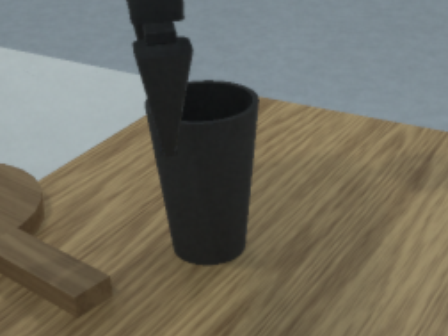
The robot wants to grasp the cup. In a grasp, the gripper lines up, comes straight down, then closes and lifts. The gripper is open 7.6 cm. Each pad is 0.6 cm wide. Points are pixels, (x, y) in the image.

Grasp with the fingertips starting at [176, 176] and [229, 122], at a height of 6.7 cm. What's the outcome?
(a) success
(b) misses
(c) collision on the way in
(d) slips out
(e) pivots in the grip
a
